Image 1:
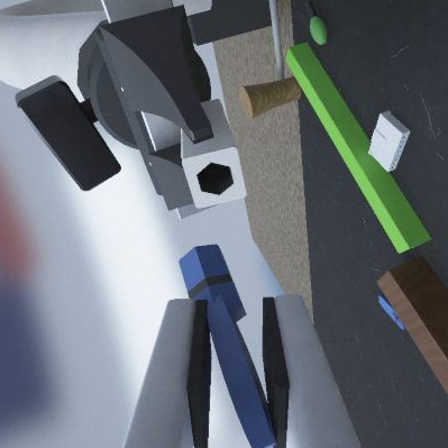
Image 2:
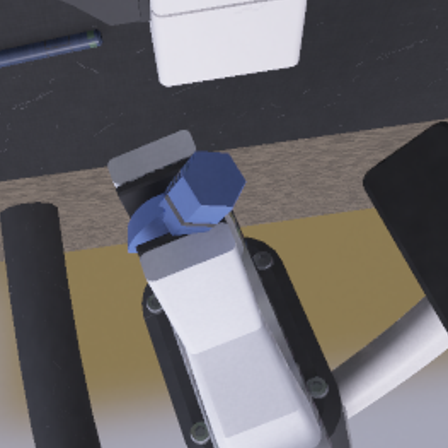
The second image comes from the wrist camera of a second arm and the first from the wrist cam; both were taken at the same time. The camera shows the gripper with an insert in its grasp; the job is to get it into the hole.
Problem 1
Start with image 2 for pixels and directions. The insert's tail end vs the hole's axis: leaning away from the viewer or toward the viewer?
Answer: Away
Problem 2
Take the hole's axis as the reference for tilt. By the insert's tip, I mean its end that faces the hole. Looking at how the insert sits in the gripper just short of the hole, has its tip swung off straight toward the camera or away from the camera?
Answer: Its tip has swung 7° toward the camera.
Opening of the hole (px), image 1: x=215, y=179
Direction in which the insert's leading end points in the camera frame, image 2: [0.26, -0.28, -0.92]
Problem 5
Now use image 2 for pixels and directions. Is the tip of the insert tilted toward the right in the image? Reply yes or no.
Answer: yes
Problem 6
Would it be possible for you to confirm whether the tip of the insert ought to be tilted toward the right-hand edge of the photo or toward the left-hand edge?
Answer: It ought to be tilted toward the left-hand edge.
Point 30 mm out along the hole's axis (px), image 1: x=228, y=250
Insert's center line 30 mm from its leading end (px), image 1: x=253, y=407
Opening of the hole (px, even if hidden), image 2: x=219, y=24
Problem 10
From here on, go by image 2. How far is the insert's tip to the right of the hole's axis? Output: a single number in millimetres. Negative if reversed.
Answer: -1
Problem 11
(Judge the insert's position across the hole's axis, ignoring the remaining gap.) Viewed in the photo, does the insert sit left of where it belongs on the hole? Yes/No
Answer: Yes
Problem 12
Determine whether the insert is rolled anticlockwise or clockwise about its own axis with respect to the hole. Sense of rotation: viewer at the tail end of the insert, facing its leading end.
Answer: Anticlockwise
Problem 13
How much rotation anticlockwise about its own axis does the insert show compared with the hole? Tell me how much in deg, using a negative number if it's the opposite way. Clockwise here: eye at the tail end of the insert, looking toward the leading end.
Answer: 5
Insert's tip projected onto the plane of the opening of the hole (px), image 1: x=195, y=189
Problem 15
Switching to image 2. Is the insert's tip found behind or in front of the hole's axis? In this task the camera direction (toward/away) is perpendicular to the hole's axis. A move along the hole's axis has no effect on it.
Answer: In front
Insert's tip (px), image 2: x=215, y=178
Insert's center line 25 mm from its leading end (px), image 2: x=168, y=228
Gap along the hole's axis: 28 mm
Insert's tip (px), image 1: x=201, y=256
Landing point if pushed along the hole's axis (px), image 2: x=213, y=69
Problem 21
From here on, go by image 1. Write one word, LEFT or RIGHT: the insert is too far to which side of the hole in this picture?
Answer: LEFT
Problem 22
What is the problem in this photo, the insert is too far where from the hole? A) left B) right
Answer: A
